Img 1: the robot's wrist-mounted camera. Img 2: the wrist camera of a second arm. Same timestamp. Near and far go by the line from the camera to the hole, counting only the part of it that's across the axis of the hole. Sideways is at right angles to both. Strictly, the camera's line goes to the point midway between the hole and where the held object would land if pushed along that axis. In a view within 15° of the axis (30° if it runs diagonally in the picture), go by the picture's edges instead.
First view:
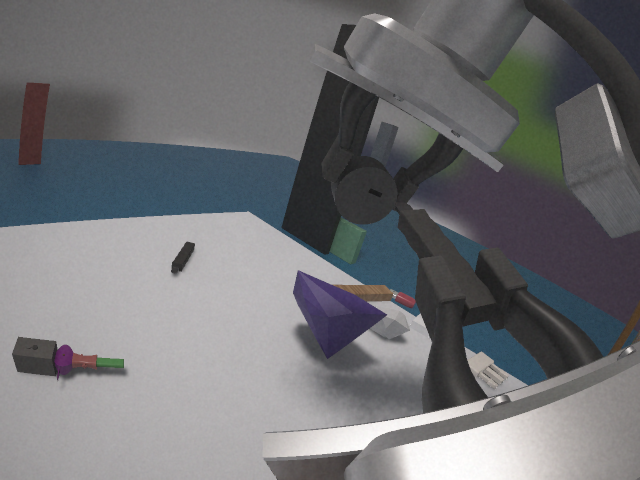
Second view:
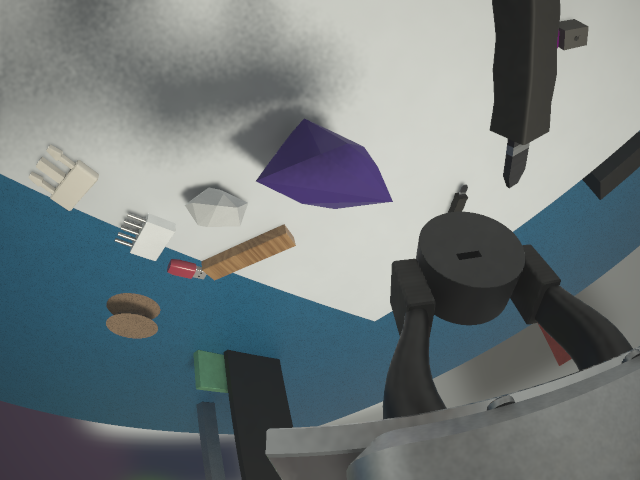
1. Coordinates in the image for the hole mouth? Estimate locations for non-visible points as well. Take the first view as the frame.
(375, 192)
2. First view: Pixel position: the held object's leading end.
(399, 203)
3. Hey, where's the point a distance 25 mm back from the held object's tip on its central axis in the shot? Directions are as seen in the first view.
(423, 234)
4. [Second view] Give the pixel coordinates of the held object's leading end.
(512, 184)
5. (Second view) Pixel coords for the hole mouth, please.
(469, 255)
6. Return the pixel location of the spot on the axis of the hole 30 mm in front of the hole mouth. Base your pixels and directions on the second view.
(491, 162)
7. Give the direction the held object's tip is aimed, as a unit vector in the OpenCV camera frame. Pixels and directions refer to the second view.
[0.17, 0.73, 0.66]
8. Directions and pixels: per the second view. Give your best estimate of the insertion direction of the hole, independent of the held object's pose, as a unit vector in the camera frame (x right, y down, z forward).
[0.08, 0.75, 0.65]
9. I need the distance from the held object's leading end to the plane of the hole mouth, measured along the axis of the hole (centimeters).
2.9 cm
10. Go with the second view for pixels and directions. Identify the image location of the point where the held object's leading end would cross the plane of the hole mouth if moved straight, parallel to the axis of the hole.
(483, 278)
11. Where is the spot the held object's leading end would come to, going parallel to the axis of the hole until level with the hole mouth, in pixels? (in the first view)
(383, 177)
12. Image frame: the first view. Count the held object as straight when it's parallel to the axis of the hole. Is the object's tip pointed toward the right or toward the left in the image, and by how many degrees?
Toward the left, 3°
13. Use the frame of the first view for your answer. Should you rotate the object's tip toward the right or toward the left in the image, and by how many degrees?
Toward the right, 3°
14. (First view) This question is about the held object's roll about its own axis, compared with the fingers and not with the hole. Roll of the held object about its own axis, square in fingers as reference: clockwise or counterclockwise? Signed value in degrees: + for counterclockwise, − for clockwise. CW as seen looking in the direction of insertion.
-6
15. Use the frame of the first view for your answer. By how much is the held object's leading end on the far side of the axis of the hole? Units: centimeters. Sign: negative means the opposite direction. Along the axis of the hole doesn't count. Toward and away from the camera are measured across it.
-0.5
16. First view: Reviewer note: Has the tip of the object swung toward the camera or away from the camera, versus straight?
The tip has swung 4° toward the camera.
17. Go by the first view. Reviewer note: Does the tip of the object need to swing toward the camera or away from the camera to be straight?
The tip needs to swing 4° away from the camera.
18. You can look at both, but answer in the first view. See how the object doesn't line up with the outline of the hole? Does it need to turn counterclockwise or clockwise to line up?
clockwise
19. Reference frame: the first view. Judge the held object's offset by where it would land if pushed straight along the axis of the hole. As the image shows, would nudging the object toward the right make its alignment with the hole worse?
Yes
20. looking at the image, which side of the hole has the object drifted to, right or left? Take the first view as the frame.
right
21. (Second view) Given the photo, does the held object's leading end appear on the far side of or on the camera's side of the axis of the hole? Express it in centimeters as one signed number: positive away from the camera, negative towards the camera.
-0.7
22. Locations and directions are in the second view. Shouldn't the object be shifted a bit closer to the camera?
No
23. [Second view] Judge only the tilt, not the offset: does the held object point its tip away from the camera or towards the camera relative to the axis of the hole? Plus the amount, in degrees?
away, 4 degrees
